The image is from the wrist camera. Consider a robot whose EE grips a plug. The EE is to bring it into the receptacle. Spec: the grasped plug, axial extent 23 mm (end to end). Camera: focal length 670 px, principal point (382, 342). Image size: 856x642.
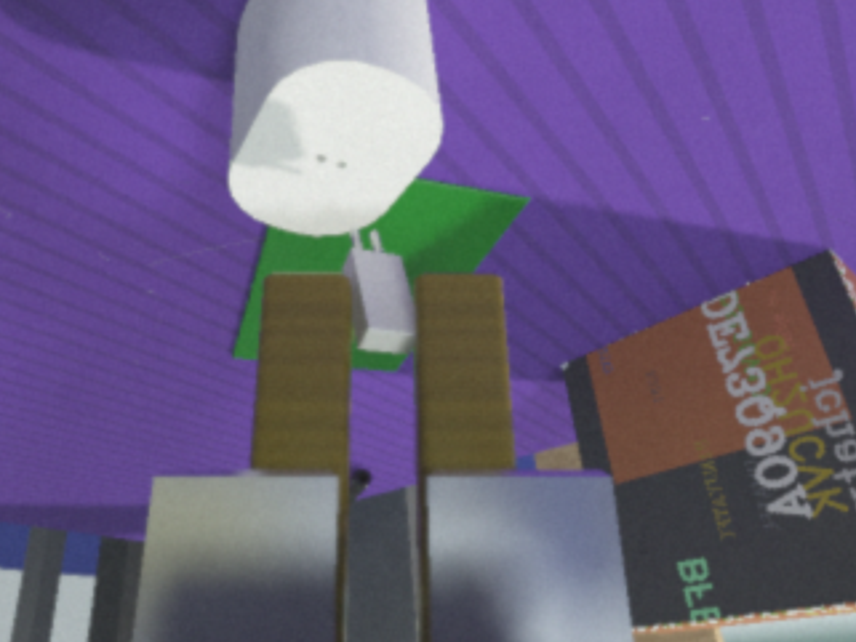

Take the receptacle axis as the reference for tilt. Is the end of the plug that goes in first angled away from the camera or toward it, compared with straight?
away
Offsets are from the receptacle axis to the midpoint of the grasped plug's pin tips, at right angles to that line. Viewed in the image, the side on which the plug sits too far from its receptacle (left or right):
Right
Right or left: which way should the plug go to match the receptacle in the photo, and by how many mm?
Left, 5 mm
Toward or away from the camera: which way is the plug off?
Away from the camera
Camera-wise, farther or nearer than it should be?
Farther
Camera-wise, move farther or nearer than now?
Nearer
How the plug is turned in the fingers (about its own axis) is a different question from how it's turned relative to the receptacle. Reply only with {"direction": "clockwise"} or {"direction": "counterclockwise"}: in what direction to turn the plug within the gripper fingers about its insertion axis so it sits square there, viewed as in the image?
{"direction": "counterclockwise"}
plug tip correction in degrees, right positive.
6.7
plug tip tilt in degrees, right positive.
-6.7
